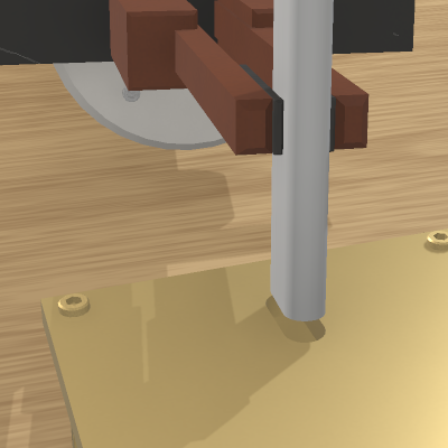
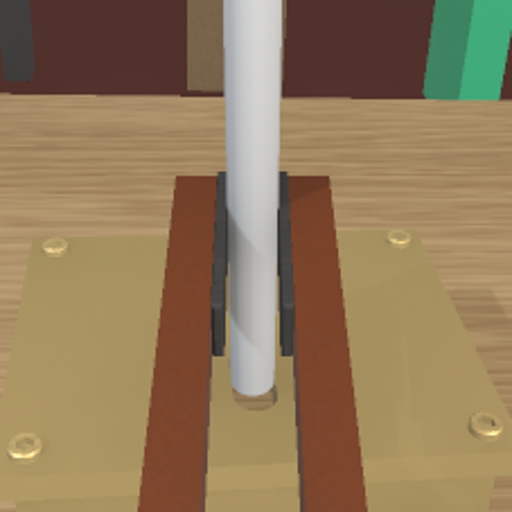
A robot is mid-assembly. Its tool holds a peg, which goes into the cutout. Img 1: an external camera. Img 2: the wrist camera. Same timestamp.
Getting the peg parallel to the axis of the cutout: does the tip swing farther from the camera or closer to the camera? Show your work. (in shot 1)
Tip at (297, 301)
50 mm back along its center line: (302, 34)
If it were straight, that would be at (302, 45)
The difference has a component of 13.3 px farther from the camera
At about 1.88 px/mm, that's 13.3 / 1.88 = 7.1 mm
Its rear end leans asin(7.1 / 50) = 8° that way, so its tip points closer to the camera
Final answer: farther
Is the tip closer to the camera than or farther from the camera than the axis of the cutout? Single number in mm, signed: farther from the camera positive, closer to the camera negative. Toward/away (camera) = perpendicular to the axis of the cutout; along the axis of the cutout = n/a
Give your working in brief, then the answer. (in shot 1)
Shot 1: tip at (297, 301), cutout at (295, 316)
Shot 2: tip at (252, 359), cutout at (252, 378)
Let g be the gap along the axis, d the offset away from shot 1's camera, and s the offset to the right in shot 1
s ≈ 0.3 mm
In shot 1 it looks 2.8 mm out along the axis: 0.84 g + 0.55 d = 2.8
In shot 2 it looks 3.4 mm out along the axis: 0.77 g - 0.62 d + 0.15 s = 3.4
Solving: g = 3.8 mm, d = -0.7 mm
Final answer: -0.7
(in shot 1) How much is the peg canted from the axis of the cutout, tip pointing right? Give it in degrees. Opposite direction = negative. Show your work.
Tip at (297, 301)
50 mm back along its center line: (302, 34)
If it were straight, that would be at (302, 45)
The difference has a component of 0.6 px left
At about 5.89 px/mm, that's 0.6 / 5.89 = 0.1 mm
Its rear end leans asin(0.1 / 50) = 0° that way
Final answer: 0
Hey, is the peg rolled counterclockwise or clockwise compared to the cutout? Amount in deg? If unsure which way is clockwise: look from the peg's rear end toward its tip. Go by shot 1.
6° clockwise
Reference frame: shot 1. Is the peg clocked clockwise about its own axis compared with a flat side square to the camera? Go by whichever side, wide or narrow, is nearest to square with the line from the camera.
no
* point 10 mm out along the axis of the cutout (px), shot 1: (296, 270)
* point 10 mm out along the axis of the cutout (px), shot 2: (254, 334)
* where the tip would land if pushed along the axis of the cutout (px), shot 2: (251, 375)
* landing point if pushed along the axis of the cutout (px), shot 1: (296, 318)
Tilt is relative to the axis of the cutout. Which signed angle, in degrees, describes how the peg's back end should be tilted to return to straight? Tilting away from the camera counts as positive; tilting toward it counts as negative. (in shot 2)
+8°
